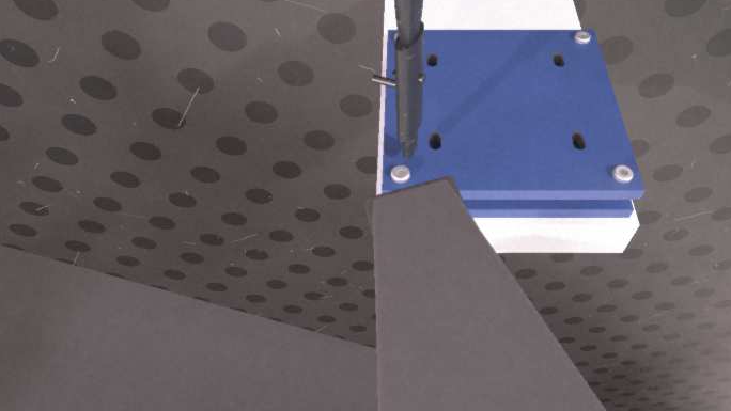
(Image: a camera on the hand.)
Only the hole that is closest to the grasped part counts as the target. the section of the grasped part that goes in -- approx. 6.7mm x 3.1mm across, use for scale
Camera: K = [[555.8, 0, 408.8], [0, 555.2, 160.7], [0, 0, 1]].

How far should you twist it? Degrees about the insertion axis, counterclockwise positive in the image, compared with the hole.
+22.2
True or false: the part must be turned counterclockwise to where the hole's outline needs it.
True
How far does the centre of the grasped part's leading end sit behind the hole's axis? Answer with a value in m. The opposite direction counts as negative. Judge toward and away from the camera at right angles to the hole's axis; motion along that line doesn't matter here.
-0.0074
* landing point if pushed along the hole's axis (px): [410, 158]
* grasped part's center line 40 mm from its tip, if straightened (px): [410, 47]
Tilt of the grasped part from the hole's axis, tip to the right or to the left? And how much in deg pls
right, 0.4 degrees
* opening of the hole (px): [435, 140]
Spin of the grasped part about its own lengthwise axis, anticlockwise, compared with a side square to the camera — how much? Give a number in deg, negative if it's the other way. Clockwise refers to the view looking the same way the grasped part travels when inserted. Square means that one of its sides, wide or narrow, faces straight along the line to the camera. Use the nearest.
-22.3
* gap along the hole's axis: 0.0034 m
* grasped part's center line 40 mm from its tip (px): [409, 37]
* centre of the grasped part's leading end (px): [410, 151]
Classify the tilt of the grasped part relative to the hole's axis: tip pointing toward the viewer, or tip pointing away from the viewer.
toward
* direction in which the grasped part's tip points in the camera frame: [0.00, 0.69, 0.72]
